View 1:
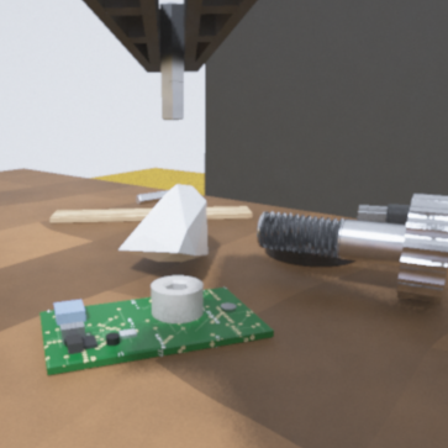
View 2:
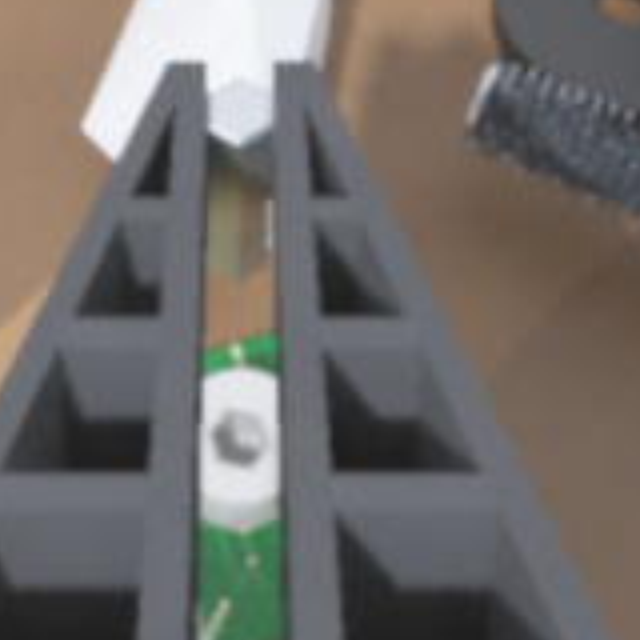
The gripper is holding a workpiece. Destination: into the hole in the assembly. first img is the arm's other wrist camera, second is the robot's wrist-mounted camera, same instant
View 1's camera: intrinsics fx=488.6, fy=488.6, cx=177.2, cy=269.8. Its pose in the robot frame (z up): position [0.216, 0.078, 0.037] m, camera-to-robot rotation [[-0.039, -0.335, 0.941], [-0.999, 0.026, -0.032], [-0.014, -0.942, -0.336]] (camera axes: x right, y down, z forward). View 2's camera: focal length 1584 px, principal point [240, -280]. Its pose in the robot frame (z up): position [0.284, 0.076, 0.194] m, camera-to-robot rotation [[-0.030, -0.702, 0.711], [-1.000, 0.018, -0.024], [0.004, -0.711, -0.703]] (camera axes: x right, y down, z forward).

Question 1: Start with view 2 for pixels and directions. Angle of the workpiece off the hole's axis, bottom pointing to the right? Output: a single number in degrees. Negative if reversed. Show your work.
Bottom at [237, 252]
30 mm back along its center line: [240, 110]
If it were straight, that would be at [238, 105]
The difference has a component of 2.2 px to the right
At about 10.39 px/mm, that's 2.2 / 10.39 = 0.2 mm
Its tail end leans asin(0.2 / 30) = 0° that way
Answer: 0
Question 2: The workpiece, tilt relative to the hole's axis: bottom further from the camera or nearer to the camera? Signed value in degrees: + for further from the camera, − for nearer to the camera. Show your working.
If it were straight, the workpiece would be seen about 27° from end-on
It's seen about 26° from end-on
Its tail end leans 27 - 26 = 1° nearer to the camera, so its bottom points further from the camera
Answer: +1
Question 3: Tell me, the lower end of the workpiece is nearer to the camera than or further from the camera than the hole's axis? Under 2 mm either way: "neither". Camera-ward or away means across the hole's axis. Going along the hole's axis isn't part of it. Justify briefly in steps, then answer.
View 2: bottom at [237, 252], hole at [240, 434]
View 1: bottom at [172, 119], hole at [177, 284]
Let g be the gap along the axis, d the offset away from view 2's camera, and s the offset to the right in view 2
s ≈ -0.5 mm
In view 2 it looks 18.1 mm out along the axis: 0.36 g + 0.93 d = 18.1
In view 1 it looks 48.8 mm out along the axis: 0.93 g + 0.36 d = 48.8
Solving: g = 52.9 mm, d = -1.0 mm
Answer: neither
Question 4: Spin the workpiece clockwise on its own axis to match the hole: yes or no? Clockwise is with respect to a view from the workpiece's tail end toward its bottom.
No
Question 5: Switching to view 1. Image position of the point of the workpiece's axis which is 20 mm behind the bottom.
[172, 45]
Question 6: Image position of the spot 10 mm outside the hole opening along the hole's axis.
[176, 256]
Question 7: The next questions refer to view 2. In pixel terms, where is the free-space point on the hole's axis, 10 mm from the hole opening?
[241, 403]
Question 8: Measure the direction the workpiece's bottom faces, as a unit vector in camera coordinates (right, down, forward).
[-0.01, 0.70, 0.72]
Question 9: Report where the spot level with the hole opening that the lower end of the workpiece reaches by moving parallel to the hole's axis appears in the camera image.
[236, 441]
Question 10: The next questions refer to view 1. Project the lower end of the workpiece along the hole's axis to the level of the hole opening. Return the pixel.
[175, 285]
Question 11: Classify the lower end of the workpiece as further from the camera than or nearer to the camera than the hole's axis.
Nearer
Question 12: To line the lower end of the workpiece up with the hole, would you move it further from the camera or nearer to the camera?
Further
